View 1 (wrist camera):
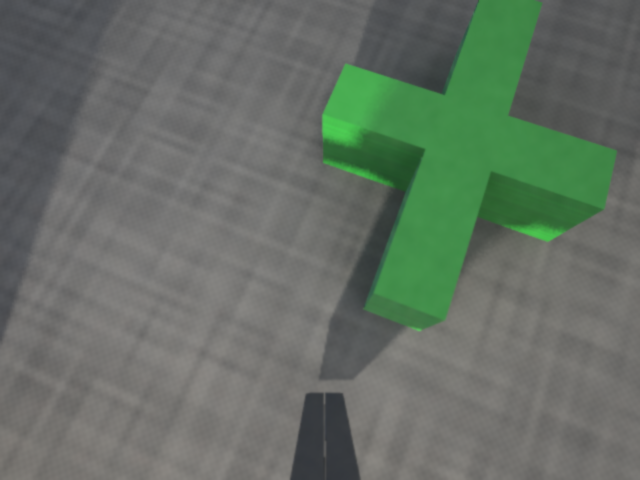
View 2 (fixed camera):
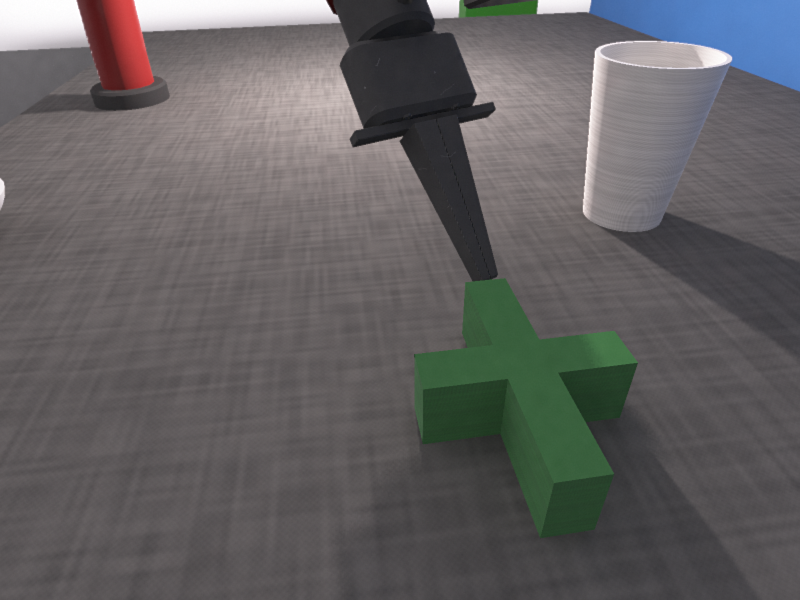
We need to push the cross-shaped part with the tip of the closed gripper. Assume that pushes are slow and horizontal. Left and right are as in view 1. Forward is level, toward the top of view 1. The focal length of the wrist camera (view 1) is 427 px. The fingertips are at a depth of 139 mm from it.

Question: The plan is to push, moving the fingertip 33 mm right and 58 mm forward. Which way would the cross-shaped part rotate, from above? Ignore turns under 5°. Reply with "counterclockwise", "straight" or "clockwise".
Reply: straight
